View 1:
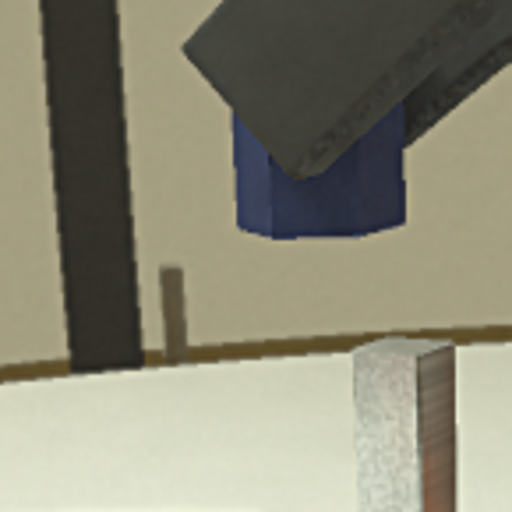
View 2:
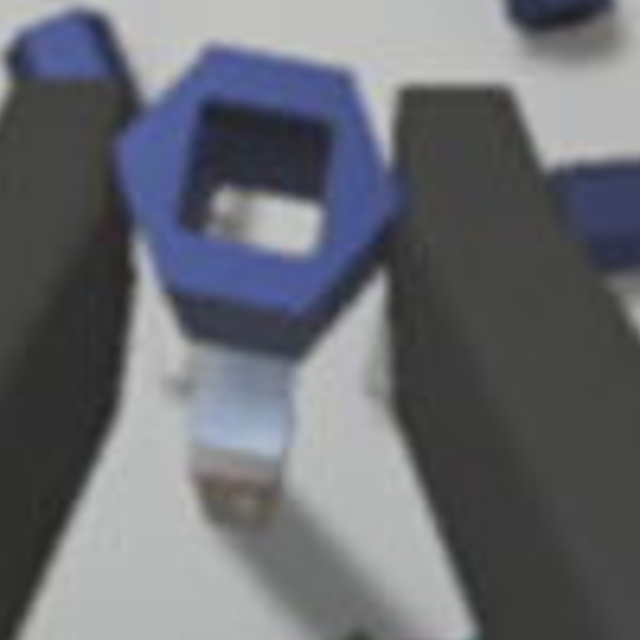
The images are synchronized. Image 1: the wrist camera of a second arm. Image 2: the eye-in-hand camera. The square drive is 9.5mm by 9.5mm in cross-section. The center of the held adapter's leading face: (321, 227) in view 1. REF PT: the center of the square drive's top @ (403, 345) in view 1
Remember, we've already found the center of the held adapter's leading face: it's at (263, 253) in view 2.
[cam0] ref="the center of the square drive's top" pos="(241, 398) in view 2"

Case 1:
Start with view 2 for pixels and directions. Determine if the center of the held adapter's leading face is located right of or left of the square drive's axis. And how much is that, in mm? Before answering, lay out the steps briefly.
Lower end at (263, 253), square drive at (241, 398)
Gap along the axis ≈ 14.3 mm
Pushed straight on, it lands at (261, 286)
Its miss has a component of 17.4 px right
Scale that way ≈ 10.59 px/mm
Offset = 17.4 / 10.59 = 1.6 mm
Answer: 1.6 mm right
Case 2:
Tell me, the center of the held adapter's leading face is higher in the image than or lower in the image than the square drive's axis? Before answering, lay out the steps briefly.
Lower end at (263, 253), square drive at (241, 398)
Gap along the axis ≈ 14.3 mm
Pushed straight on, it lands at (261, 286)
Its miss has a component of 112.1 px up in the image
Scale that way ≈ 10.44 px/mm
Offset = 112.1 / 10.44 = 10.7 mm
Answer: Higher
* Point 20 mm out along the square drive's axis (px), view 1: (397, 182)
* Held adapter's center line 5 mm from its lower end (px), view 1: (319, 187)
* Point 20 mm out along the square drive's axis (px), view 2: (242, 365)
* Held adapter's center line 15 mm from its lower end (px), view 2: (259, 215)
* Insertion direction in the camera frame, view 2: [-0.09, 0.26, 0.96]
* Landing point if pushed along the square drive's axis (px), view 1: (326, 340)
